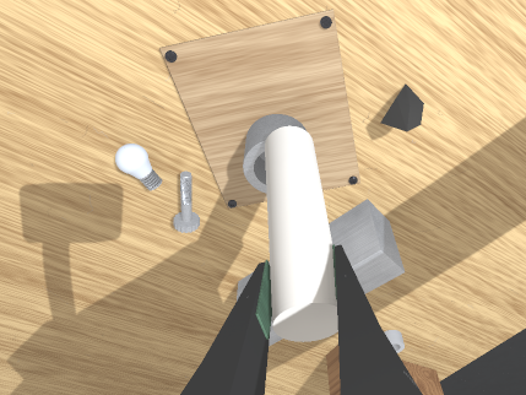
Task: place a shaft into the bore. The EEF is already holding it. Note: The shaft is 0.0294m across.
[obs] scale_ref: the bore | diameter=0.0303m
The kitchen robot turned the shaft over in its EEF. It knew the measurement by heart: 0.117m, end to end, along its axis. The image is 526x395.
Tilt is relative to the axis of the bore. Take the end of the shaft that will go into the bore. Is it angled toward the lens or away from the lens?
Toward the lens
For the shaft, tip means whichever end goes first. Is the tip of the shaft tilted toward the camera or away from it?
toward
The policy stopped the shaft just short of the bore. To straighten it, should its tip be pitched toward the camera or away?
Its tip should be pitched away from the camera.
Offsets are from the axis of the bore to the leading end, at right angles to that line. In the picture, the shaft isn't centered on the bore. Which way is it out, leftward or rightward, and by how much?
Rightward, 7.3 mm
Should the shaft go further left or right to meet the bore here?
left
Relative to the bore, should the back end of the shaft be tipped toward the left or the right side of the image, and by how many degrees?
Toward the left side, 3 degrees
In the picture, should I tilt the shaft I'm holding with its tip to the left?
No
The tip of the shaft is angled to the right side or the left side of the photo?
It is angled to the left side.
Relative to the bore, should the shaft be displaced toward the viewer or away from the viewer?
Away from the viewer
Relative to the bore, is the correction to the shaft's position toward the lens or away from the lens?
Away from the lens
